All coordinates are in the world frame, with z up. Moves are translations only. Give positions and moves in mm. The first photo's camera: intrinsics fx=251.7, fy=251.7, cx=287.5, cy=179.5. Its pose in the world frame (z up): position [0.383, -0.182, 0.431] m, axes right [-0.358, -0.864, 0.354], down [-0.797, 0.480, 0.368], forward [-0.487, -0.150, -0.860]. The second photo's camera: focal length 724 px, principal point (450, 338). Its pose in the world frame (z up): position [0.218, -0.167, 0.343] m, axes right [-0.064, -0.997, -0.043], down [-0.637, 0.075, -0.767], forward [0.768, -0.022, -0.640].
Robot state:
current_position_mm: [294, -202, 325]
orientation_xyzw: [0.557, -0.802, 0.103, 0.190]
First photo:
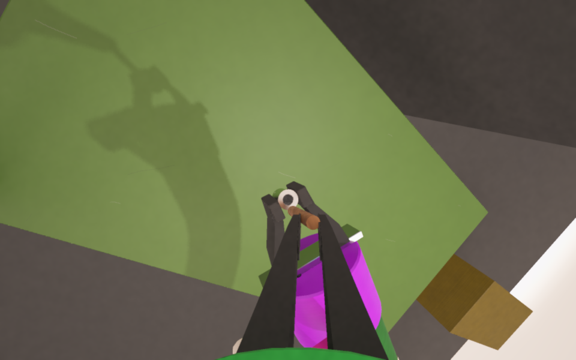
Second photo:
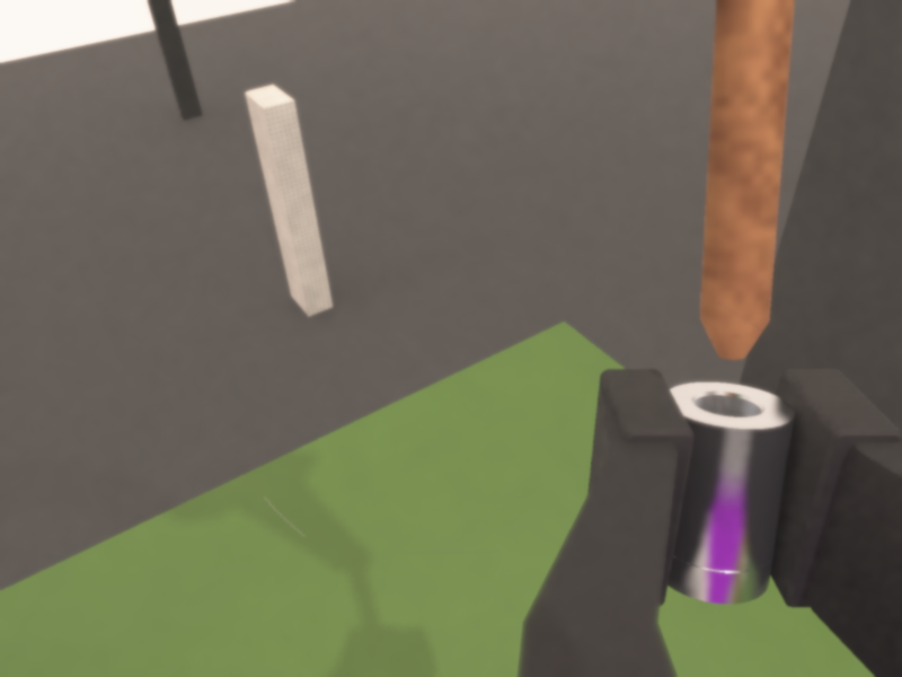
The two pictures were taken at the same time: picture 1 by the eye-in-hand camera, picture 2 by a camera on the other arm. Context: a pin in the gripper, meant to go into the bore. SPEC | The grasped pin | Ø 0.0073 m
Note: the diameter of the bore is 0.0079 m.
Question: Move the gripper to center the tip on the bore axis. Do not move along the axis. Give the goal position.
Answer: [299, -205, 323]
